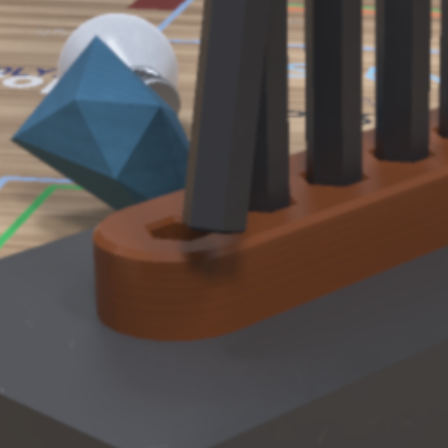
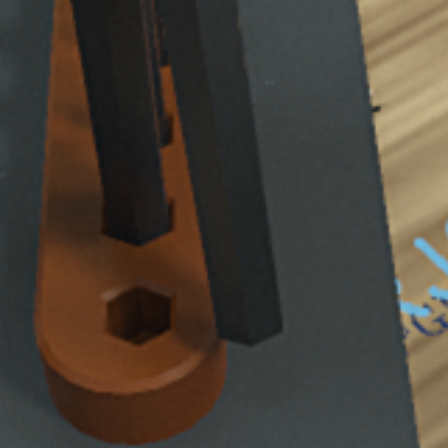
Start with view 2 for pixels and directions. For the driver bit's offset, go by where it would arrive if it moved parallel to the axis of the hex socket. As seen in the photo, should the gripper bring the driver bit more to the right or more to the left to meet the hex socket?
It should bring it more to the left.
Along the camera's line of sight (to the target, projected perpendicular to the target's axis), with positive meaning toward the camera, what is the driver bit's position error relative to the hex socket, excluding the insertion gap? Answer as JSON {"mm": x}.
{"mm": 7.7}
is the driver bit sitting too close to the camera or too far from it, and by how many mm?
too close to the camera, 7.7 mm
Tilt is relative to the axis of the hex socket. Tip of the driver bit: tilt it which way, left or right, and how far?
4° to the left
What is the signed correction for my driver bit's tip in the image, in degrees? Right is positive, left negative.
-4°
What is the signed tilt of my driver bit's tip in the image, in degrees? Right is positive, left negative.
4°
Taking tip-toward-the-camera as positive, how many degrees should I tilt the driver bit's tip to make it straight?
-15 degrees
